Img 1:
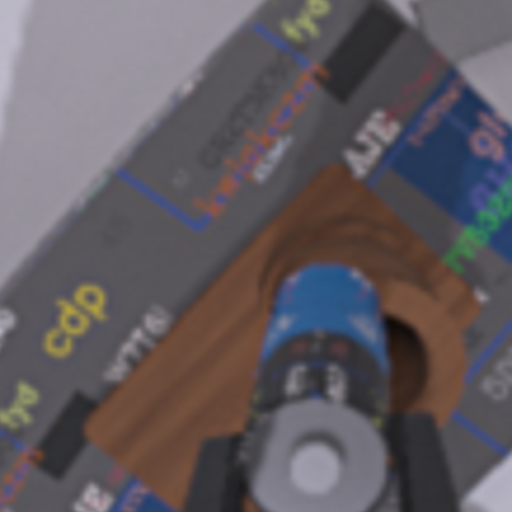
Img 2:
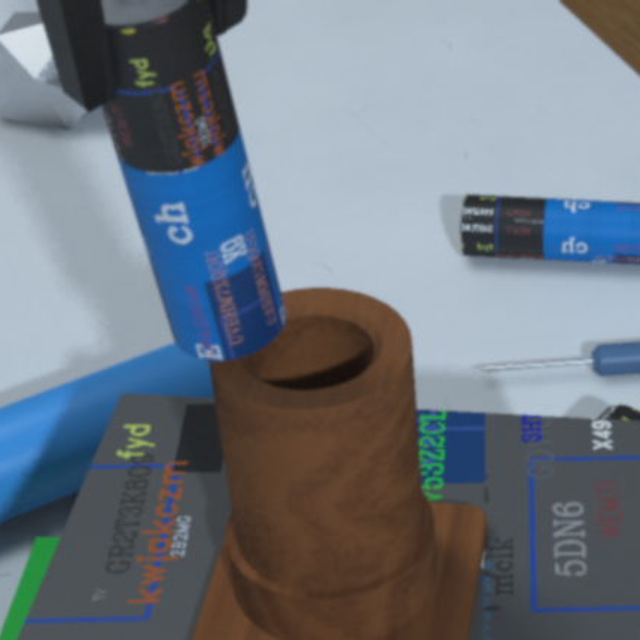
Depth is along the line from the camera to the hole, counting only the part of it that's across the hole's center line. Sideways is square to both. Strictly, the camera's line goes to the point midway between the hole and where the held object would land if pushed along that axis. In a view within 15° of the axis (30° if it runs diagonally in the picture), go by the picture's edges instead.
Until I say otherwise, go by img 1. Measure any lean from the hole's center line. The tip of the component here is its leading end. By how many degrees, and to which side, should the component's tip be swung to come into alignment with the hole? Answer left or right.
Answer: 6.8 degrees, left
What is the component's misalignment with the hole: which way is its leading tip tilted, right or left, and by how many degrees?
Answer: Right, 6.8 degrees
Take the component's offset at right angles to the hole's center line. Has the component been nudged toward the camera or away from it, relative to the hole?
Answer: Toward it
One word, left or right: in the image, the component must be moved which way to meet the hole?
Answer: right
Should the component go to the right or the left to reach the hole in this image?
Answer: The right
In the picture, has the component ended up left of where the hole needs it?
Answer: Yes
